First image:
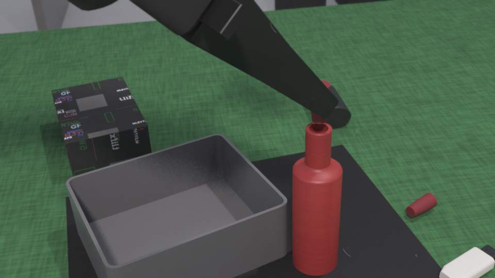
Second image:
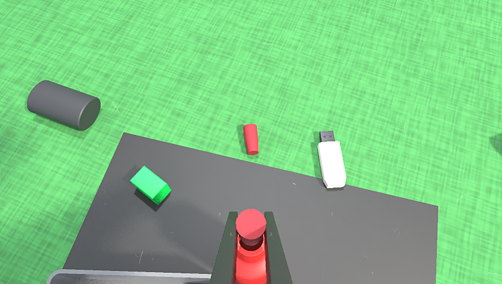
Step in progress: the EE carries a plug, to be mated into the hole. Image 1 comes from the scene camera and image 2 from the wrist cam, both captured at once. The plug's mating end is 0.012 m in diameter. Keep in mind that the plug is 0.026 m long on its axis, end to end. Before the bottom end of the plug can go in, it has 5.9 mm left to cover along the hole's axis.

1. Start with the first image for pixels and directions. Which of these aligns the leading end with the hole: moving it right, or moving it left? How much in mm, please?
0 mm

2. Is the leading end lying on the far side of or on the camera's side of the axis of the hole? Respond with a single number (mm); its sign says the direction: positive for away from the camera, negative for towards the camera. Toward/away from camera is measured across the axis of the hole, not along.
0

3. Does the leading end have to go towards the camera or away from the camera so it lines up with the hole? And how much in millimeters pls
0 mm
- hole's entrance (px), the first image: (318, 128)
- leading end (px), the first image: (319, 120)
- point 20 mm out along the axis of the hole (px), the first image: (319, 101)
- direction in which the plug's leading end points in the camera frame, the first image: [0.03, 0.85, 0.53]
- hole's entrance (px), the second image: (250, 238)
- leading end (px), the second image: (251, 235)
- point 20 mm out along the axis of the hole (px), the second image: (250, 230)
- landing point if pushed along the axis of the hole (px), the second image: (251, 237)
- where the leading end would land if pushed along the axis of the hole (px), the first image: (318, 128)
